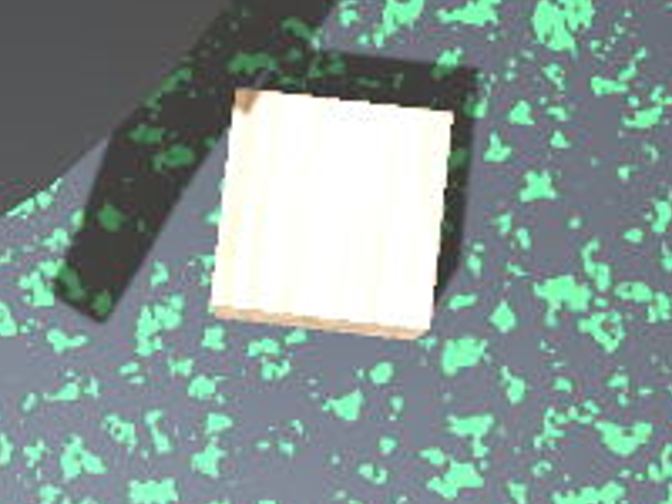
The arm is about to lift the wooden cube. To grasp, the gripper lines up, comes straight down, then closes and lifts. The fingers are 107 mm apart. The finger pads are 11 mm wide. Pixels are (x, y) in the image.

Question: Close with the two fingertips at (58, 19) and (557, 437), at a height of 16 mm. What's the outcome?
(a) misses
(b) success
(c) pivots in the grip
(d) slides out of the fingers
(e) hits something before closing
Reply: b
